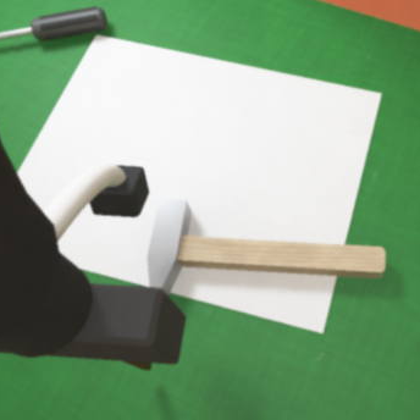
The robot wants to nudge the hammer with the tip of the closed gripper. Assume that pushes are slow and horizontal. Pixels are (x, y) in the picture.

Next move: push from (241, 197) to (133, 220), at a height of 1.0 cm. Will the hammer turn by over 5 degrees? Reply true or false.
true
